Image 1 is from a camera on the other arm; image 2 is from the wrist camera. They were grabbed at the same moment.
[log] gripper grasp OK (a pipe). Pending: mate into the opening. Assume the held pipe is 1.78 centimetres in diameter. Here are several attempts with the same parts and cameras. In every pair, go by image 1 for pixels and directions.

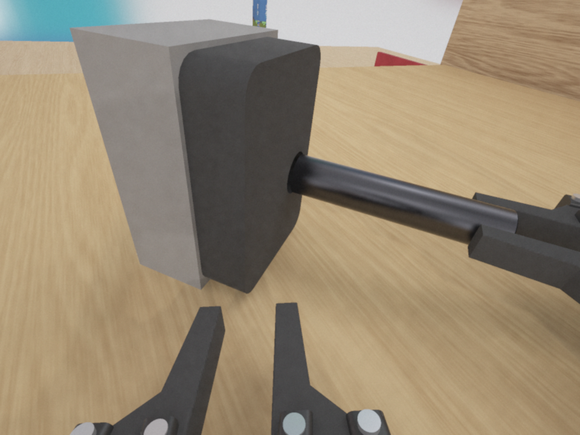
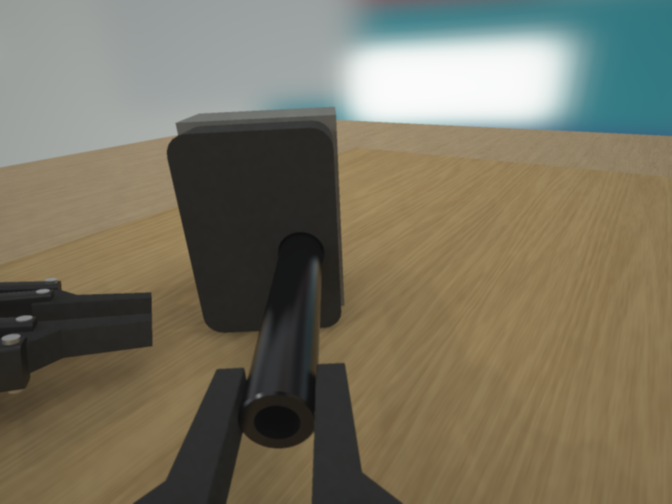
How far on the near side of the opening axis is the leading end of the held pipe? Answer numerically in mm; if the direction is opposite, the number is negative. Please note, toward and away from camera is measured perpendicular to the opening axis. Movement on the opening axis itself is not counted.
0
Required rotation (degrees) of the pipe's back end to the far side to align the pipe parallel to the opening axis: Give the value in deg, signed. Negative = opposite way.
0
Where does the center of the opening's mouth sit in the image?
x=295, y=172
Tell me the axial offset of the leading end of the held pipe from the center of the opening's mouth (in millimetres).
1

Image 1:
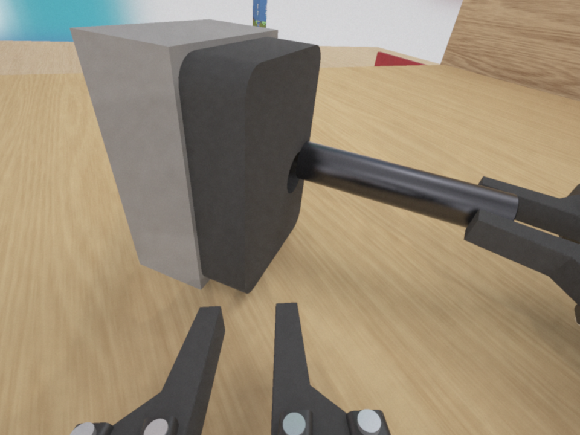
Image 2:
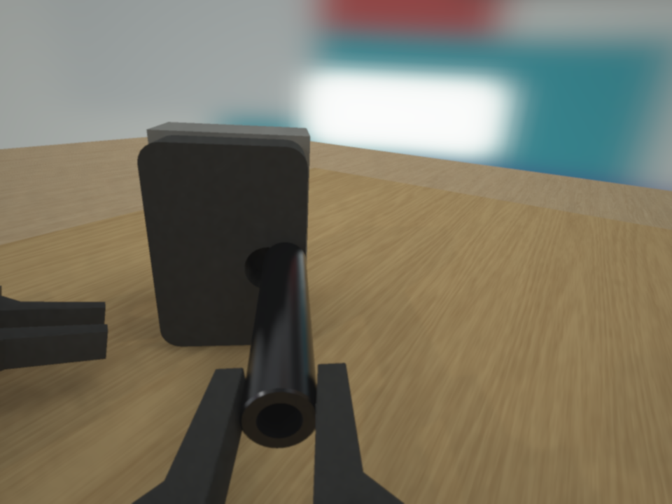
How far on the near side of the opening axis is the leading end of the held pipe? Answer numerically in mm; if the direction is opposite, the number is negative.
-5
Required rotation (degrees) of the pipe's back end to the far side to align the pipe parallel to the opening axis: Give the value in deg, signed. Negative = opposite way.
1
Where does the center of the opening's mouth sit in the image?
x=295, y=172
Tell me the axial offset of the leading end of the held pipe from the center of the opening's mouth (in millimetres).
1

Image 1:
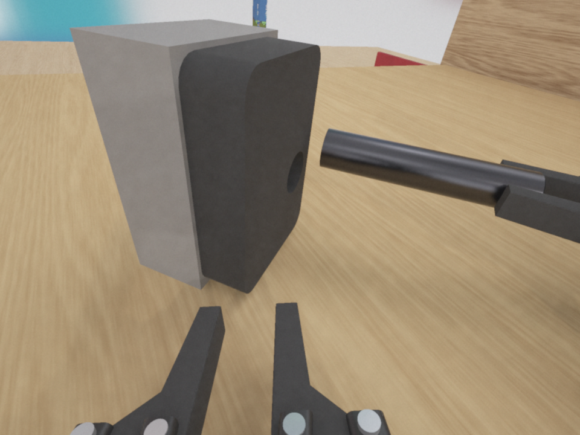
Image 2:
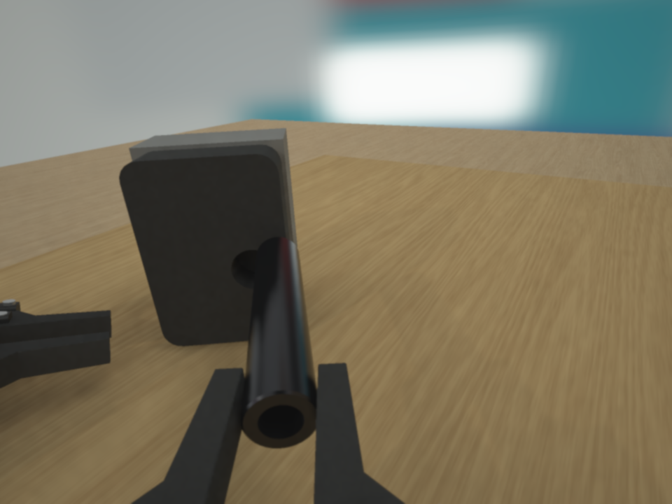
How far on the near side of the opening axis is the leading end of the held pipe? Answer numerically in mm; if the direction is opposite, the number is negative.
-7
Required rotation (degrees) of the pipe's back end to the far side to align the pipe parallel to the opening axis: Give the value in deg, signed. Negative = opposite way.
-3
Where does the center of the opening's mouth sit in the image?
x=295, y=172
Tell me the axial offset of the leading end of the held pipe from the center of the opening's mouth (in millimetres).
9

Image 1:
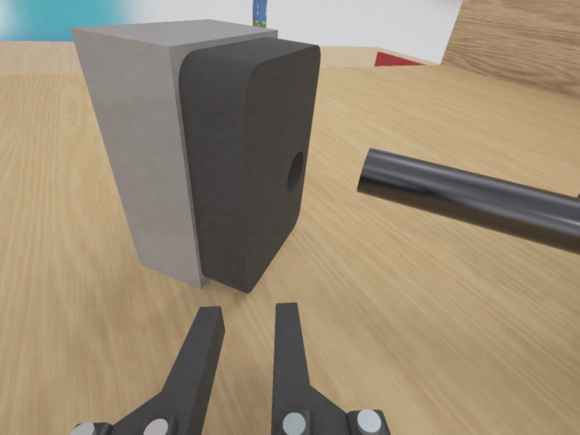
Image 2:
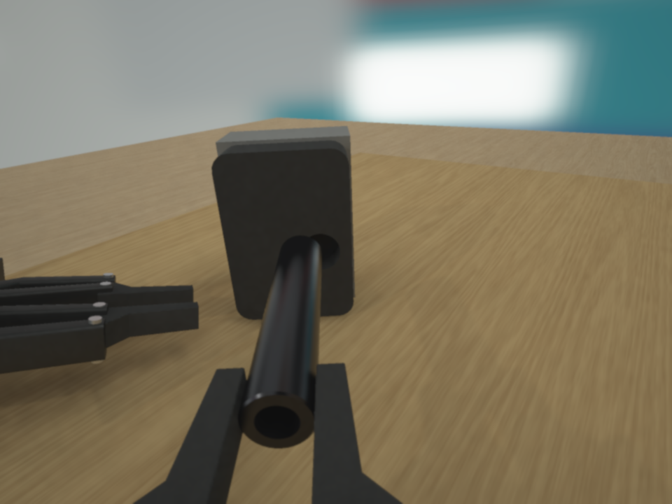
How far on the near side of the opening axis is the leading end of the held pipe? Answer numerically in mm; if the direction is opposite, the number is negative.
12
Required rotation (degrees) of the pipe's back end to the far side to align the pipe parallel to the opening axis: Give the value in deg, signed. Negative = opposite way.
0
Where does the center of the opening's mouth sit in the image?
x=295, y=172
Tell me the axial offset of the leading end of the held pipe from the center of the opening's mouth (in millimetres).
30

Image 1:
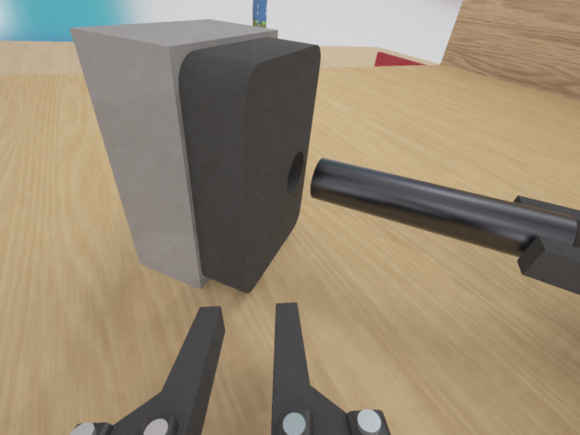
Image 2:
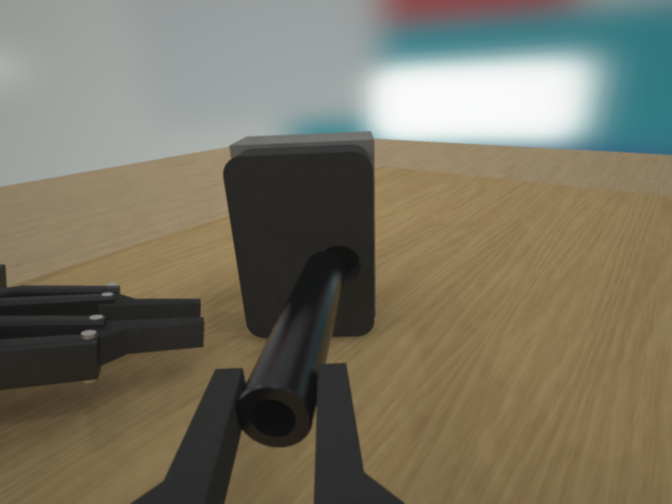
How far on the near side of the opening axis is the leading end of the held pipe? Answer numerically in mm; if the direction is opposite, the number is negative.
6
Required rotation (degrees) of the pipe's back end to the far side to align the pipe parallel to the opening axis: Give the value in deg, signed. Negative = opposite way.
5
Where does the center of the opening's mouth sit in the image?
x=295, y=172
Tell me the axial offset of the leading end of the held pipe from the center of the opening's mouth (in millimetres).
12
